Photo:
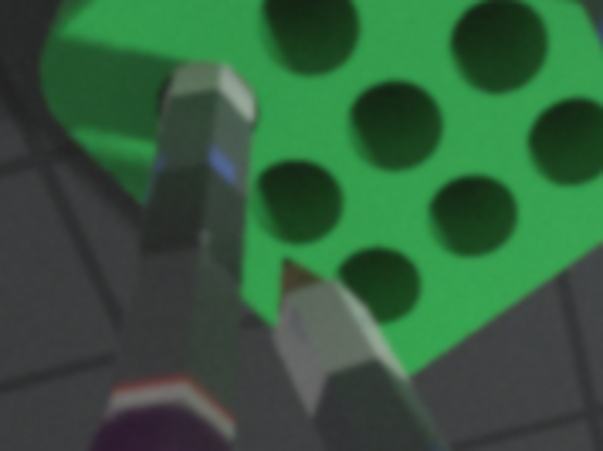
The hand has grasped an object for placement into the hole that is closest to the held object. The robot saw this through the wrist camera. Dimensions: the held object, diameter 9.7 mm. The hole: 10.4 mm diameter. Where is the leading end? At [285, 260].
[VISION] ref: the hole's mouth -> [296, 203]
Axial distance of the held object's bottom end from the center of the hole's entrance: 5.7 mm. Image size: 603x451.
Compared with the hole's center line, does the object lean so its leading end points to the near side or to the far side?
Far side
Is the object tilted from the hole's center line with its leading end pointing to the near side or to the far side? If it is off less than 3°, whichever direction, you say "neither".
neither
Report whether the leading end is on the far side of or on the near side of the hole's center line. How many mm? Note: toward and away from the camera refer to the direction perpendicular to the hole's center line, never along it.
3.9 mm to the far side
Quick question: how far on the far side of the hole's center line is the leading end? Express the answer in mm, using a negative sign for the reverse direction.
3.9
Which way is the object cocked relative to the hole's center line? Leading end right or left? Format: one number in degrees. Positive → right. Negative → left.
-14
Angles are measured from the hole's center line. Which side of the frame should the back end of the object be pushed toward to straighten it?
Left
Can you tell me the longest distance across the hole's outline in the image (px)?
96
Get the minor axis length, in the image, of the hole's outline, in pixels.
86
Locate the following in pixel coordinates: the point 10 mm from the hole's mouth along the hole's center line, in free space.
[296, 247]
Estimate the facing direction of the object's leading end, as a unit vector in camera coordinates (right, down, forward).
[-0.35, -0.56, 0.75]
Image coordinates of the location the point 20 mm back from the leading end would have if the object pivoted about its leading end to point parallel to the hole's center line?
[284, 364]
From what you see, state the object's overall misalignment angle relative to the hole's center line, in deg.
14
